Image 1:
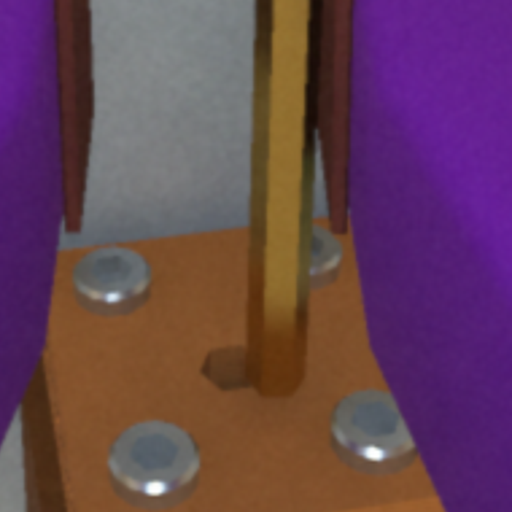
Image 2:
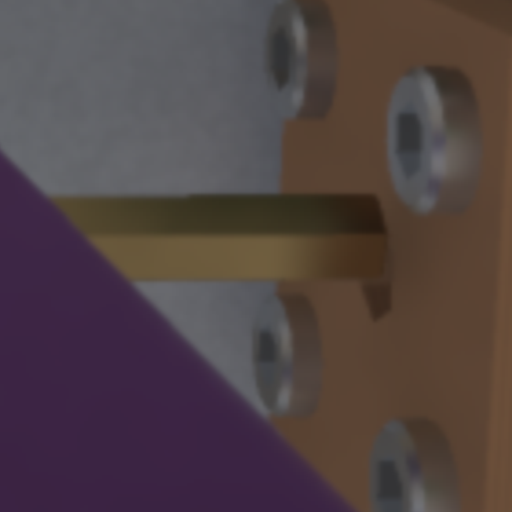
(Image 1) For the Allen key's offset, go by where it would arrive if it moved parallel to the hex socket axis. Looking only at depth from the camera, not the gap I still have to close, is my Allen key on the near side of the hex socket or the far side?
It's on the near side.
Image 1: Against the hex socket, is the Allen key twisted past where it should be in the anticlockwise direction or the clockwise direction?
clockwise
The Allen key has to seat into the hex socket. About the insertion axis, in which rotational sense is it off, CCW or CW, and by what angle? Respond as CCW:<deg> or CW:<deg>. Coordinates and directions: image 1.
CW:11.7
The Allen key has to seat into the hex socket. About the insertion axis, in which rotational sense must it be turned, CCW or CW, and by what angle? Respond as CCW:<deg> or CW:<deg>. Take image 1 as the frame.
CCW:11.7
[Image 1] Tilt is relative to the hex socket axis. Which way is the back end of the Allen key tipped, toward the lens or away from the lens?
Toward the lens
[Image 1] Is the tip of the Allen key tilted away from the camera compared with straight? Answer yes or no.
yes
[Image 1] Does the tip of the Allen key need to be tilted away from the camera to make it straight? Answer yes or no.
no
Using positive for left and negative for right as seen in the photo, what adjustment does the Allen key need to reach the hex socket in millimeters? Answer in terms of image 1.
+3.2 mm
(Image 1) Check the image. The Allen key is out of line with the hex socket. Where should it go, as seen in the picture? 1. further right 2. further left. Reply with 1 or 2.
2
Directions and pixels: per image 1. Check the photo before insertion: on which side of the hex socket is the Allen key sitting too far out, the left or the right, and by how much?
The right, 3.2 mm
